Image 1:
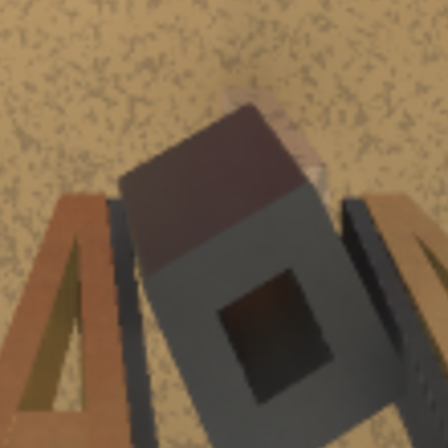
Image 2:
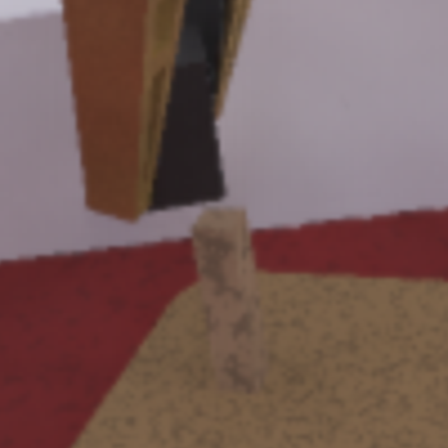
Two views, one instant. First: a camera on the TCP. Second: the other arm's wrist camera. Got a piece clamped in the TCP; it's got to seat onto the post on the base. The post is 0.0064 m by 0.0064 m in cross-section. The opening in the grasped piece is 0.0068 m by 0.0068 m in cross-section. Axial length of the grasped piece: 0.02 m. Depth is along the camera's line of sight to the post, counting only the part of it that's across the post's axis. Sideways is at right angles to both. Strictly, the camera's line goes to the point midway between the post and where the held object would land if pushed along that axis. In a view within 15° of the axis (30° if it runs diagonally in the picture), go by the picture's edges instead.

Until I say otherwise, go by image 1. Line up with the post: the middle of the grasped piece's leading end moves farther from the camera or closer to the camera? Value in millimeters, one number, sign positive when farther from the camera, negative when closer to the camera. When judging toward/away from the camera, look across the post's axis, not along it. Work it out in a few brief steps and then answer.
Image 1: leading end at [221, 219], post at [300, 201]
Image 2: leading end at [166, 185], post at [218, 218]
Let g be the gap along the axis, d the offset away from image 1's camera, and s the offset to the right in image 1
s ≈ -7.9 mm
In image 1 it looks -2.6 mm out along the axis: 0.4 g + 0.92 d + 0.07 s = -2.6
In image 2 it looks 5.7 mm out along the axis: 0.88 g + 0.03 d + 0.46 s = 5.7
Solving: g = 10.8 mm, d = -6.9 mm
=> +6.9

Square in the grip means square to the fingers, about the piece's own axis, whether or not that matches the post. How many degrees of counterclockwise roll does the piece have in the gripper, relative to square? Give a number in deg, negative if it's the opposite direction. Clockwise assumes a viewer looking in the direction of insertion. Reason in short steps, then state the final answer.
Across its leading end, its midline runs from [150, 261] to [291, 178]
Square in the fingers, that would run from [141, 220] to [301, 218]
So it's rolled about 26° counterclockwise
=> +26

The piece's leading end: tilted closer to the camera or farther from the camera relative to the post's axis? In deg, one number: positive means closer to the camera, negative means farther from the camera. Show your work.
Leading end at [221, 219]
20 mm back along its center line: [274, 334]
If it were straight, that would be at [268, 333]
The difference has a component of 3.7 px farther from the camera
At about 15.28 px/mm, that's 3.7 / 15.28 = 0.2 mm
Its tail end leans asin(0.2 / 20) = 1° that way, so its leading end points closer to the camera
=> +1

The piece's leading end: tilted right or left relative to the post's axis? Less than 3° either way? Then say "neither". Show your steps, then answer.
Leading end at [221, 219]
20 mm back along its center line: [274, 334]
If it were straight, that would be at [268, 333]
The difference has a component of 5.1 px right
At about 13.26 px/mm, that's 5.1 / 13.26 = 0.4 mm
Its tail end leans asin(0.4 / 20) = 1° that way, so its leading end points left
=> neither

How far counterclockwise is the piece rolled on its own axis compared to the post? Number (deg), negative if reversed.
+26

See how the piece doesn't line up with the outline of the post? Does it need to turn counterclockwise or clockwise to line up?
clockwise
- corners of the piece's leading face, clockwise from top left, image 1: [114, 177], [252, 98], [331, 262], [189, 348]
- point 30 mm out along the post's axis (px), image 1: [401, 364]
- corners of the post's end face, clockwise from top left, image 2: [205, 207], [245, 208], [231, 230], [190, 228]
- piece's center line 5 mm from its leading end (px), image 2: [160, 152]
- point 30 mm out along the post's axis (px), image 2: [187, 28]
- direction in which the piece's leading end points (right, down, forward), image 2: [0.11, 0.94, 0.32]
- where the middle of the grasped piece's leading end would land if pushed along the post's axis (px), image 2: [177, 253]
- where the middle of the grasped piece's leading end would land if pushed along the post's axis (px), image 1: [203, 175]

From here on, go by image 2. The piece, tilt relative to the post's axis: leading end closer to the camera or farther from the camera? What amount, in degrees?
closer, 1°
